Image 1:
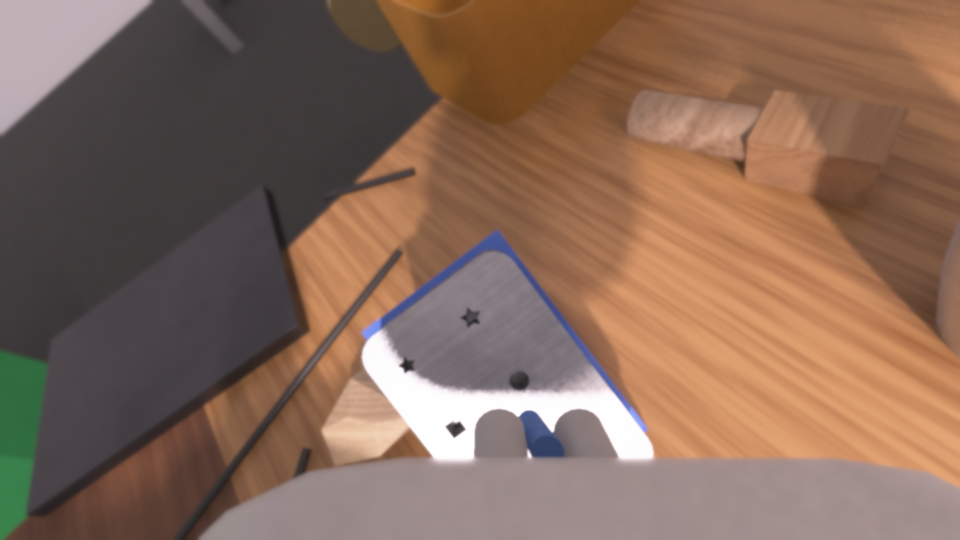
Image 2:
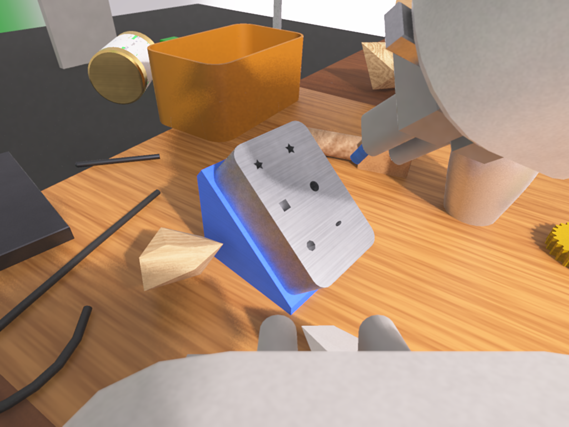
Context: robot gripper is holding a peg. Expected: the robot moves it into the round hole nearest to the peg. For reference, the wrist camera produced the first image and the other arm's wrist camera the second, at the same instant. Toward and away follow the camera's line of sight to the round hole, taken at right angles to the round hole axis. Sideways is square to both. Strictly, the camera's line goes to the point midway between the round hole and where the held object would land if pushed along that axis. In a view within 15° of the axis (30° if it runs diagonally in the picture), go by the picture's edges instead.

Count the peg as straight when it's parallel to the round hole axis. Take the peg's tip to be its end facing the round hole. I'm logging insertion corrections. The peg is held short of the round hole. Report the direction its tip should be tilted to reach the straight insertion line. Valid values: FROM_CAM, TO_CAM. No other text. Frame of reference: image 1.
TO_CAM
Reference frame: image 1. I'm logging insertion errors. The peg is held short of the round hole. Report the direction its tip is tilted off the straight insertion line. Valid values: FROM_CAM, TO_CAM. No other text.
FROM_CAM
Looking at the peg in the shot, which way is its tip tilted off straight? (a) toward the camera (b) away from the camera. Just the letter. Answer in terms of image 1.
b
